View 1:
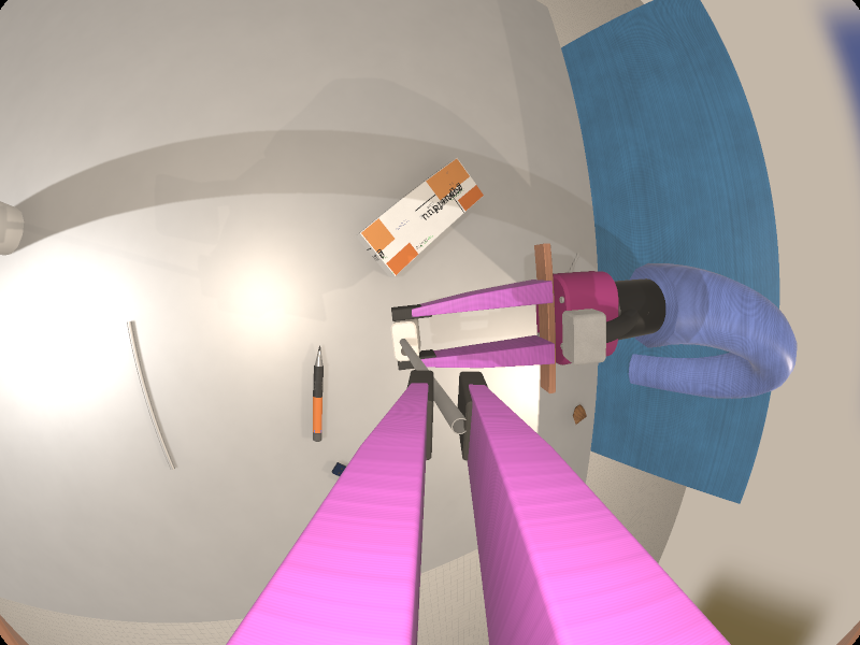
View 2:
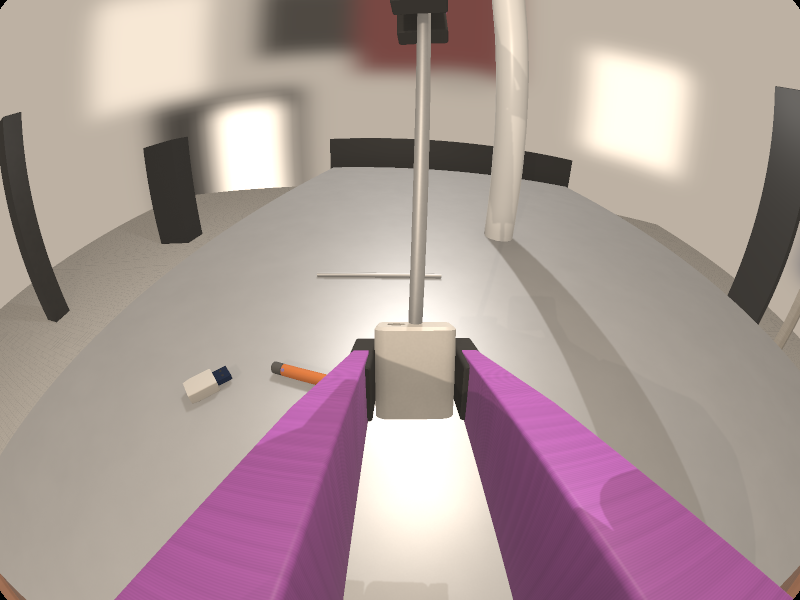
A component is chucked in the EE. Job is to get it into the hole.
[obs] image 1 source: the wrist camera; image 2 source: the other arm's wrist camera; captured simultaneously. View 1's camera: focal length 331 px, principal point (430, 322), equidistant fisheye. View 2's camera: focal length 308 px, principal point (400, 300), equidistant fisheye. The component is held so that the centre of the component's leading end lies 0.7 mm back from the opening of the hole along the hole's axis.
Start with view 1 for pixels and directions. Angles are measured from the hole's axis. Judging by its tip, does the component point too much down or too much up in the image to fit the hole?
down

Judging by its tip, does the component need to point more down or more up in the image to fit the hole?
up

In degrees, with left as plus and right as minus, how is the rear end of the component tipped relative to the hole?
-12°

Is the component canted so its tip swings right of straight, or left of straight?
Left

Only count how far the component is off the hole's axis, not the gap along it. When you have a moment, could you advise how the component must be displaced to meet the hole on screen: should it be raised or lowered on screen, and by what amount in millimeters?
Lowered, 6 mm
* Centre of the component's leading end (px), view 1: (403, 342)
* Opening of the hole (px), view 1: (405, 351)
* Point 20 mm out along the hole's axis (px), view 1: (402, 359)
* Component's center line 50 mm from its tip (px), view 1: (414, 358)
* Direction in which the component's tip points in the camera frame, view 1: [-0.19, -0.11, 0.98]
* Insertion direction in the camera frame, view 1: [0.01, -0.16, 0.99]
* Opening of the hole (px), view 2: (396, 324)
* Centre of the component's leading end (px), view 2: (415, 322)
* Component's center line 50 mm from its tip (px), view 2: (421, 172)
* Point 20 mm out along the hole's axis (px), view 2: (396, 265)
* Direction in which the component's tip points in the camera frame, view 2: [-0.03, 0.97, 0.25]
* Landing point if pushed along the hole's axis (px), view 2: (415, 323)
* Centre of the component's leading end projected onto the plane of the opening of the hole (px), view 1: (403, 341)

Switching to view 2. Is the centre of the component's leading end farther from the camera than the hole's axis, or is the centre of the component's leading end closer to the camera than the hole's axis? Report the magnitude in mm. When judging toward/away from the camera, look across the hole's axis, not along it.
Farther, 1 mm

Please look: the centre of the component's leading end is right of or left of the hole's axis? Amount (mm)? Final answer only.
Right, 7 mm

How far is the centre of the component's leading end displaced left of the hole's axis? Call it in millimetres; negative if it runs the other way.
-7
